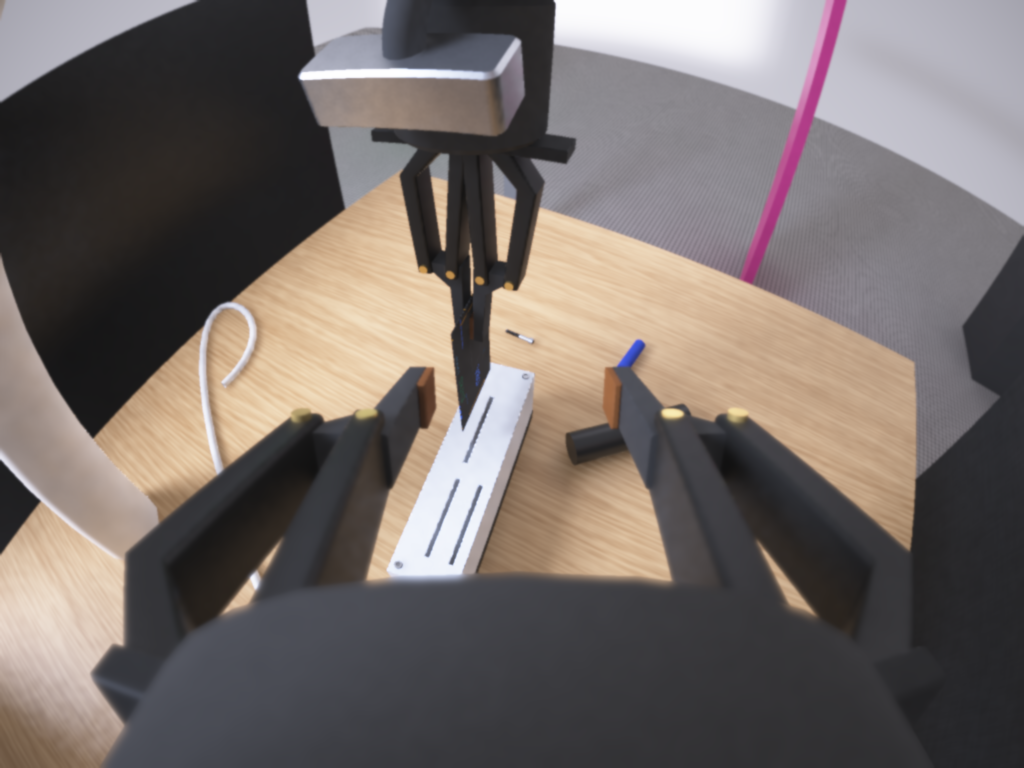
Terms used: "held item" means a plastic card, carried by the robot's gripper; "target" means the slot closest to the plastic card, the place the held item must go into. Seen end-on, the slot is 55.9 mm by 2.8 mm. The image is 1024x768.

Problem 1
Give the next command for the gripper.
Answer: Move the plastic card 0.0086 m towards the camera. Then slide it straight in.
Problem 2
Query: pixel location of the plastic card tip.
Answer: (476, 398)
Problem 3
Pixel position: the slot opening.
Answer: (479, 428)
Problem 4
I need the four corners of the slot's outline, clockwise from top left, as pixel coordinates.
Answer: (490, 396), (494, 397), (467, 462), (463, 461)
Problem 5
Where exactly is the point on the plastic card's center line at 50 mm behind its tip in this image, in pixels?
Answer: (473, 346)
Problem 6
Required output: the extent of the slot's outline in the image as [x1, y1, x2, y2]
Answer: [463, 396, 494, 462]
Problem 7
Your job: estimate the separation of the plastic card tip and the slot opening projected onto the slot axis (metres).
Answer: 0.0218 m
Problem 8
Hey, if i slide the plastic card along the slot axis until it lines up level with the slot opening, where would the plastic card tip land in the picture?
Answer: (478, 417)
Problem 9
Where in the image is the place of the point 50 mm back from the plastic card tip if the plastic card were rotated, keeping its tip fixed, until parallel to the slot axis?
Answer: (473, 347)
